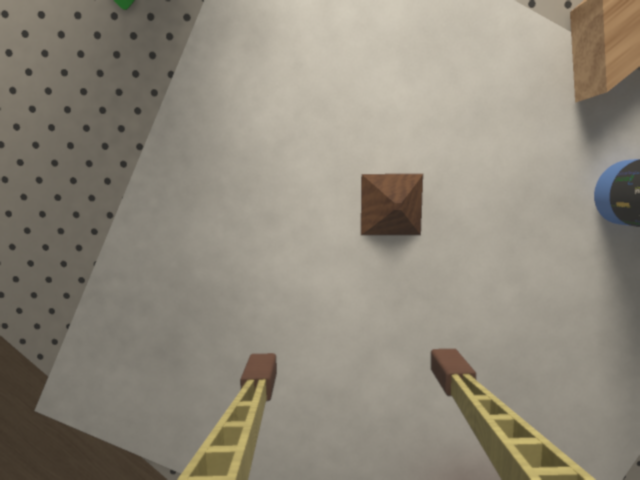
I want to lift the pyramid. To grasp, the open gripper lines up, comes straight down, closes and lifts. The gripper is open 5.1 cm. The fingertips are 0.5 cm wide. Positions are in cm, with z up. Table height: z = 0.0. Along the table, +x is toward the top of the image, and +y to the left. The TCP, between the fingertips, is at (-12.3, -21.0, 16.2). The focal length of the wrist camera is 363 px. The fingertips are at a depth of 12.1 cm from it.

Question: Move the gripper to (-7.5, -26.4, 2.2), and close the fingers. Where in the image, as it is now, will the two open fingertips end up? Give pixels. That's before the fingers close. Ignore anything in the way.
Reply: (377, 200) and (450, 199)

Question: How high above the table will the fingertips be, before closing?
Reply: 2.2 cm

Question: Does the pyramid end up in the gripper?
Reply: No

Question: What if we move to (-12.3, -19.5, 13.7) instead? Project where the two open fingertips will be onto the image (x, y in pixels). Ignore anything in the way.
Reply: (247, 333) and (374, 330)

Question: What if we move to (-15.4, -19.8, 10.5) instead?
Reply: (266, 366) and (368, 363)
